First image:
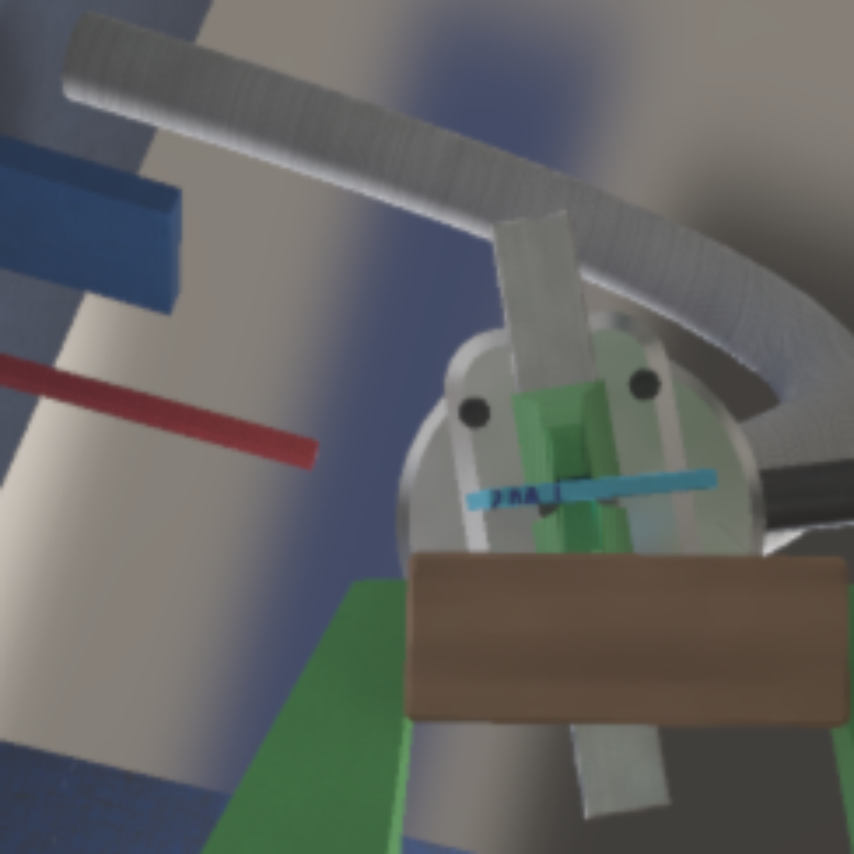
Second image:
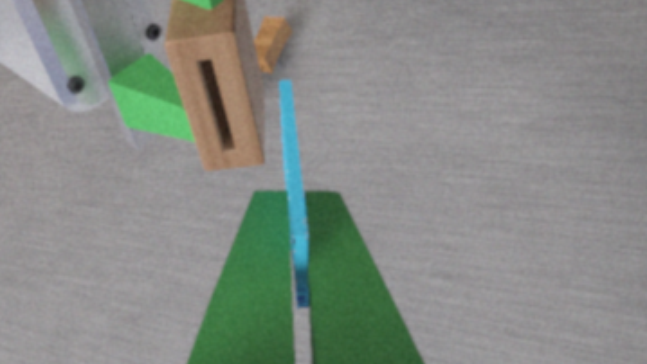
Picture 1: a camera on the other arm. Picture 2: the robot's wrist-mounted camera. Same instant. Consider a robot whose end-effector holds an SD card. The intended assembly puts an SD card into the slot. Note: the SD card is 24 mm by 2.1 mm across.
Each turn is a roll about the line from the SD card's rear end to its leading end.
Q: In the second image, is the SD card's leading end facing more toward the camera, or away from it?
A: away
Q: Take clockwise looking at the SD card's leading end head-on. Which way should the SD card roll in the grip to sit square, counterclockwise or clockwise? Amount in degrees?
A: counterclockwise, 4°
